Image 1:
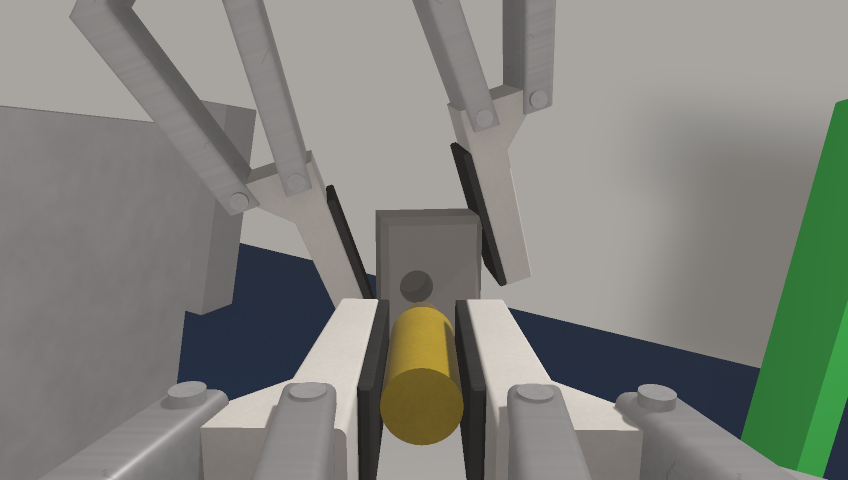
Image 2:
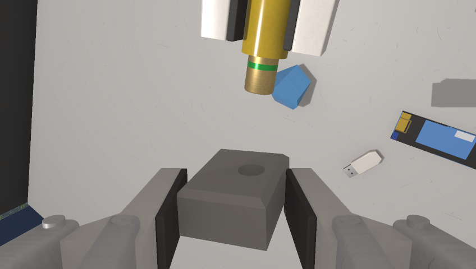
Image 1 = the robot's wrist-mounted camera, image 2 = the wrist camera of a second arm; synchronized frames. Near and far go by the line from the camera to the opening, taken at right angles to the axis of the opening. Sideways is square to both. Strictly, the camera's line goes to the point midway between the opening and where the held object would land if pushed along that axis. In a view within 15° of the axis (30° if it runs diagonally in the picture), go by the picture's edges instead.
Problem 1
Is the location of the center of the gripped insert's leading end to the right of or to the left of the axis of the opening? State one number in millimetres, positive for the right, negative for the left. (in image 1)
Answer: -2.9
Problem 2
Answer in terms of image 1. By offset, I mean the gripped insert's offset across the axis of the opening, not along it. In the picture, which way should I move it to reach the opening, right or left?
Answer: right
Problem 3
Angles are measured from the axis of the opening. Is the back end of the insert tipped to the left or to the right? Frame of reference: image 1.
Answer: left
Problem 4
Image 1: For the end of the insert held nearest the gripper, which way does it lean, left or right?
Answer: left
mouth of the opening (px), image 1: (416, 286)
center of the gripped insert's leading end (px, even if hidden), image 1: (422, 319)
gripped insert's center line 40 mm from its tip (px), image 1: (421, 399)
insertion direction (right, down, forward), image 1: [-0.17, -0.19, 0.97]
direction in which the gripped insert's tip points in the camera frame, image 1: [0.00, -0.20, 0.98]
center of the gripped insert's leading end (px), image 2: (258, 90)
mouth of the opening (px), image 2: (251, 169)
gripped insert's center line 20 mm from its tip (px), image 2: (269, 22)
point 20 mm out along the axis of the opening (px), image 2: (249, 112)
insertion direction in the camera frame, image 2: [0.05, 0.95, 0.32]
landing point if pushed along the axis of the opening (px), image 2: (260, 170)
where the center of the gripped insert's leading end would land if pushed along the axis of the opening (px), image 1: (405, 288)
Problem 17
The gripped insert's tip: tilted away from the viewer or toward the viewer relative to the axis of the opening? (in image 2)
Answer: away
